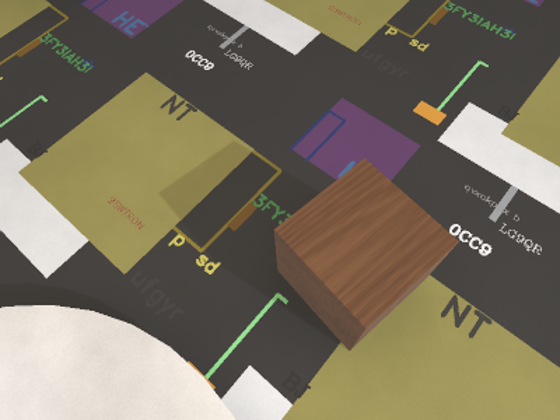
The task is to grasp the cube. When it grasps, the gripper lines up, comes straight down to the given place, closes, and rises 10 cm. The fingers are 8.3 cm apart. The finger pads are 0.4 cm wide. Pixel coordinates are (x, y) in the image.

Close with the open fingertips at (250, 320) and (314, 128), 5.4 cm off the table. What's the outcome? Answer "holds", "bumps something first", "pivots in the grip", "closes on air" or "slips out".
closes on air
